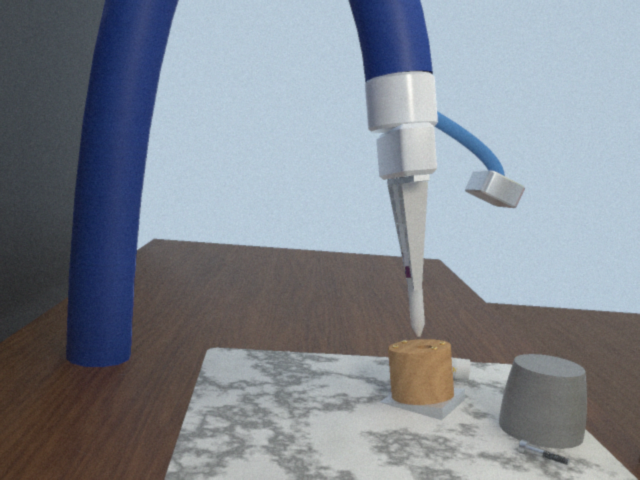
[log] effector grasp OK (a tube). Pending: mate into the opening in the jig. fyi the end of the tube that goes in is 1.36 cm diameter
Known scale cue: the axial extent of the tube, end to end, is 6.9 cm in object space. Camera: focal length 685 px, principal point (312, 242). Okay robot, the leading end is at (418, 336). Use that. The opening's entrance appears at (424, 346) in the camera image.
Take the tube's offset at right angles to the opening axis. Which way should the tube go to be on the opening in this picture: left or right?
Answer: right
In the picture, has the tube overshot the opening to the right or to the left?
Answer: It has overshot to the left.
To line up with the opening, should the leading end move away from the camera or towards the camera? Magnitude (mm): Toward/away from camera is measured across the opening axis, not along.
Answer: Hard to tell from this view: somewhere between 21 mm towards and 3 mm towards. A closer look or another angle would help.
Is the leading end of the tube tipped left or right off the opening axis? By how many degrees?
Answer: 0°
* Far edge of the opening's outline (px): (424, 345)
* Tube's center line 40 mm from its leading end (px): (415, 295)
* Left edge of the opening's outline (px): (416, 347)
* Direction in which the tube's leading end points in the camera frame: [0.08, 1.00, 0.05]
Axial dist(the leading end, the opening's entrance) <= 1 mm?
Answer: No
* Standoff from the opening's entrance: 8 mm
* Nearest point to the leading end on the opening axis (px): (423, 338)
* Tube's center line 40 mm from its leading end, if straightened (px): (415, 295)
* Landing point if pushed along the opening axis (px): (419, 344)
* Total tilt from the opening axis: 0°
